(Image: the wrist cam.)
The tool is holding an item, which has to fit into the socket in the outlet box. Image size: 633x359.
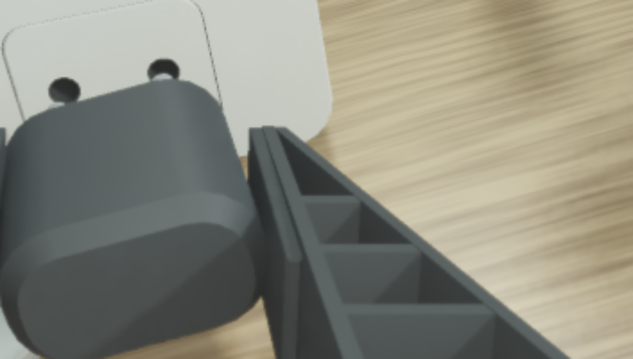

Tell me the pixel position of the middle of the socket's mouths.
(113, 82)
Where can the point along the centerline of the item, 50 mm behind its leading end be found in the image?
(135, 280)
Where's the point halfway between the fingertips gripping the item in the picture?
(127, 177)
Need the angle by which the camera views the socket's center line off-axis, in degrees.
31°
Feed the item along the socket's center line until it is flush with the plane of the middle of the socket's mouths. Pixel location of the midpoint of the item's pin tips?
(111, 67)
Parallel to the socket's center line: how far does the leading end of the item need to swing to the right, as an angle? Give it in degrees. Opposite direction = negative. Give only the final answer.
5
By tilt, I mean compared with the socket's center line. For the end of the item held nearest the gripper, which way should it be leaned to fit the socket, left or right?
left
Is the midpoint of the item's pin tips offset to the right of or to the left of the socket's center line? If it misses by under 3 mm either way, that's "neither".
neither
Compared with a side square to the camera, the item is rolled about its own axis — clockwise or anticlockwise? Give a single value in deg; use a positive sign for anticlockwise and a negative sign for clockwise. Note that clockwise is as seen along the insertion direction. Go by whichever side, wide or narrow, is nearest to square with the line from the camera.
8
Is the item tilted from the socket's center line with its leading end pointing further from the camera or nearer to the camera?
Further
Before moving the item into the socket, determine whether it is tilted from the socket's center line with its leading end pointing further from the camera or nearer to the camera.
Further
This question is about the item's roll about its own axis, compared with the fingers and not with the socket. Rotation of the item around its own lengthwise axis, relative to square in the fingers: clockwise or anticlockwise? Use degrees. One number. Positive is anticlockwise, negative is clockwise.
15
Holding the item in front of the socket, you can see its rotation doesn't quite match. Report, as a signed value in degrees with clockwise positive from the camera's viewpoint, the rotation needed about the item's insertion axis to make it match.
+2 degrees
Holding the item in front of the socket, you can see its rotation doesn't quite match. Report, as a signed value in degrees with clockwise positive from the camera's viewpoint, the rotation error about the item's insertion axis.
-2 degrees
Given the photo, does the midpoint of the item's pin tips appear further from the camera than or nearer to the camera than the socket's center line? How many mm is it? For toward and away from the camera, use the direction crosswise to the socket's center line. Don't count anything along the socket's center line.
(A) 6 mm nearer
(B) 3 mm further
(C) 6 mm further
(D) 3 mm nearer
D
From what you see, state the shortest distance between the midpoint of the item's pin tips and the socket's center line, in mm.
3 mm
